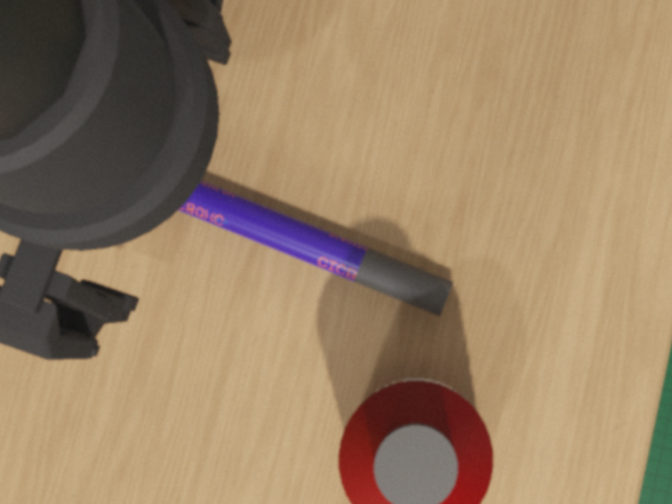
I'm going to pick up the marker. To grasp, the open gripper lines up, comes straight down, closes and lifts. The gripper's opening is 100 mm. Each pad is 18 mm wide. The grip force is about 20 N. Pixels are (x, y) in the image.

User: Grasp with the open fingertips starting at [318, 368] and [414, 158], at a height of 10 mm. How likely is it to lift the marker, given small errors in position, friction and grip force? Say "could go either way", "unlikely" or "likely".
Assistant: could go either way
